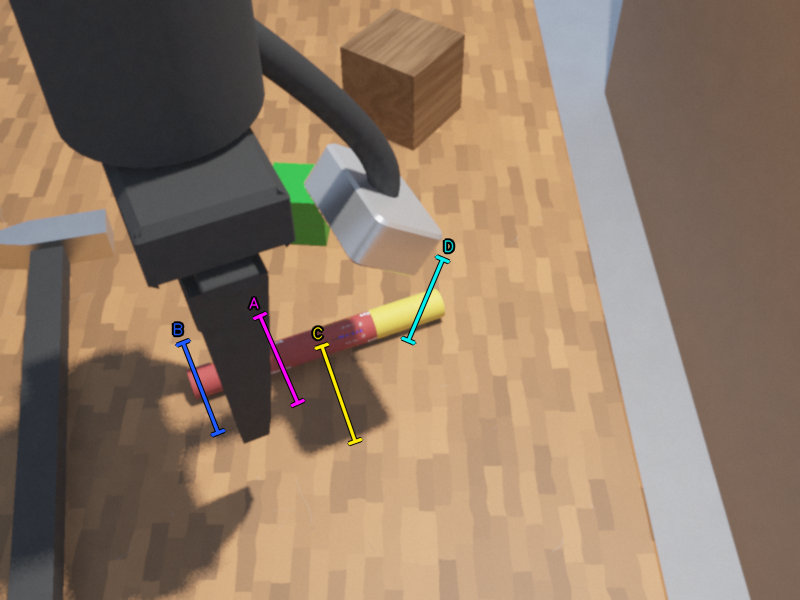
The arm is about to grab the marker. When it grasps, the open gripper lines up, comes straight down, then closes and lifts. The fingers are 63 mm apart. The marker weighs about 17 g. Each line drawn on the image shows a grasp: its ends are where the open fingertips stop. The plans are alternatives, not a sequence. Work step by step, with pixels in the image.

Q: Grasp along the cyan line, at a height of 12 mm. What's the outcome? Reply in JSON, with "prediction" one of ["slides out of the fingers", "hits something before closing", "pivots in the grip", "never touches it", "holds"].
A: Open fingertips: [408, 340] and [442, 259]
Way in: clear.
The fingers overlap it by 4 mm from their tips.
They meet a corner or a slope.
That's too steep for friction to hold.
Answer: {"prediction": "slides out of the fingers"}

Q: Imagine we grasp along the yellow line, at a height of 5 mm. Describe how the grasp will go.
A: Open fingertips: [321, 346] and [355, 441]
Way in: a finger hits the marker at [311, 335].
Answer: A finger hits the marker on the way in.
